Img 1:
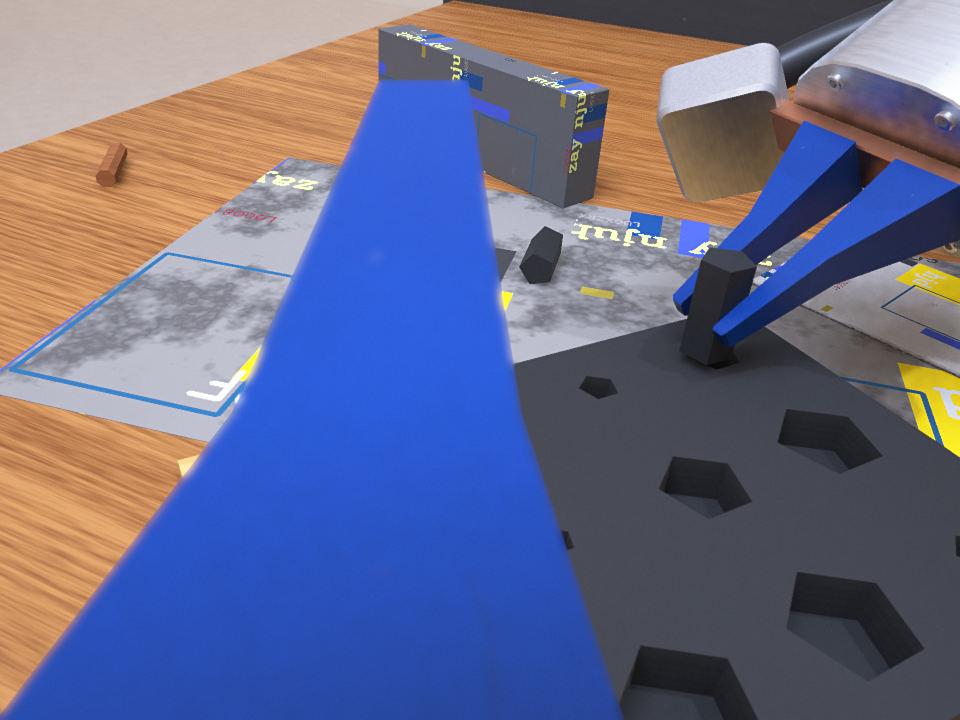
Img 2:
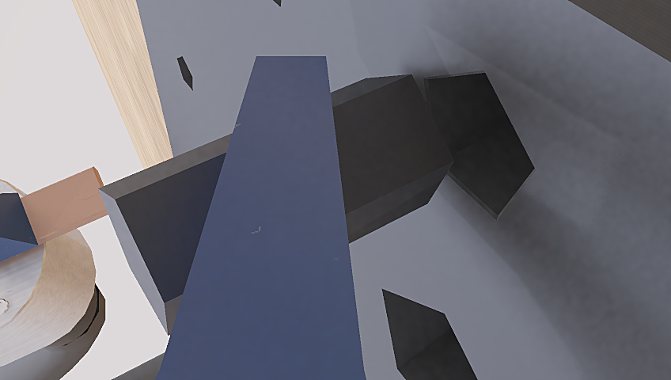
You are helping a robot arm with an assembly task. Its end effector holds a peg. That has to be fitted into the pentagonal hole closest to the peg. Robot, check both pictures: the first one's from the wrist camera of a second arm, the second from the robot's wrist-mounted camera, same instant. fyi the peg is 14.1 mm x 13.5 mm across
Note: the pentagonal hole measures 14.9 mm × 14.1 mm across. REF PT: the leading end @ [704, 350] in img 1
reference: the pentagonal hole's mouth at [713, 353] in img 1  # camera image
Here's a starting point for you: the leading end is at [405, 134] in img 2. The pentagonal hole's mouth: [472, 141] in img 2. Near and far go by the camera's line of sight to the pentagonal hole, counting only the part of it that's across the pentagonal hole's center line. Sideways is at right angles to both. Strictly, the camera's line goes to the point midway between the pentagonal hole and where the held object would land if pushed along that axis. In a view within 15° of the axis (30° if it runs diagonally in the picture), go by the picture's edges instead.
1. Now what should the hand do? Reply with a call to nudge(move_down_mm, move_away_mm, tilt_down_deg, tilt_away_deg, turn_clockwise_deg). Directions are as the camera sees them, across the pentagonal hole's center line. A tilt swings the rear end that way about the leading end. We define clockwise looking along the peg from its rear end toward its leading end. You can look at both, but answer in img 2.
nudge(3.3, -4.7, 0, 0, -1)
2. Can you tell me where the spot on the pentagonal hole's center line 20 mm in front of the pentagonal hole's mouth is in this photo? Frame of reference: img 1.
[729, 292]
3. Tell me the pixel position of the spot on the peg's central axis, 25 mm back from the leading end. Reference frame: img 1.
[725, 270]
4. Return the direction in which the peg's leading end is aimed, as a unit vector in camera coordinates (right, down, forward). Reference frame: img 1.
[-0.06, 0.83, 0.56]
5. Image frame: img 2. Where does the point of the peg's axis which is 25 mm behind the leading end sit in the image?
[170, 242]
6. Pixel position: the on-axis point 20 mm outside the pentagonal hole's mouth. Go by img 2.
[288, 230]
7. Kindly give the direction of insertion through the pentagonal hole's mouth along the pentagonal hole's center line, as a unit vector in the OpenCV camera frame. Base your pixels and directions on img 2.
[0.84, -0.40, 0.37]
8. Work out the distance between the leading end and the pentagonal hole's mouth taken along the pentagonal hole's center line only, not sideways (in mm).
4 mm
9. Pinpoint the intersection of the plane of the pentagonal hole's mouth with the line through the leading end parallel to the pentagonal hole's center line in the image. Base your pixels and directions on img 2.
[434, 121]
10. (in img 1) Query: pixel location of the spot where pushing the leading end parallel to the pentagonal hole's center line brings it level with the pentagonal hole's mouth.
[701, 360]
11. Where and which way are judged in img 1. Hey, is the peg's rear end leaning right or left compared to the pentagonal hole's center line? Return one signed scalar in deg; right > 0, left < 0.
0
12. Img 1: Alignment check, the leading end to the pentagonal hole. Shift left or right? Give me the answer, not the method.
Right
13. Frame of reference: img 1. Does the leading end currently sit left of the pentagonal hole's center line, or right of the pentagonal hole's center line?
Left
